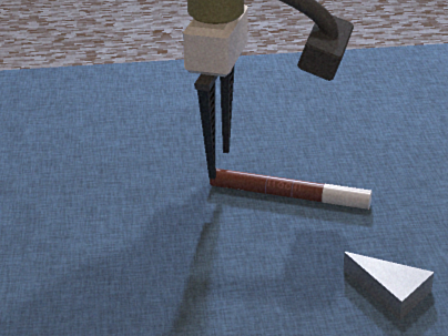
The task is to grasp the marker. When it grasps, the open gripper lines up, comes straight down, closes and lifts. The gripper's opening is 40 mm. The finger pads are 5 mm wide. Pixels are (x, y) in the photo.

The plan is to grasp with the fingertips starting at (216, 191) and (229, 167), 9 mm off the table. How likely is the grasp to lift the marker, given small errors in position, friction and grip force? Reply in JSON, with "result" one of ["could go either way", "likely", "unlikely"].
{"result": "could go either way"}
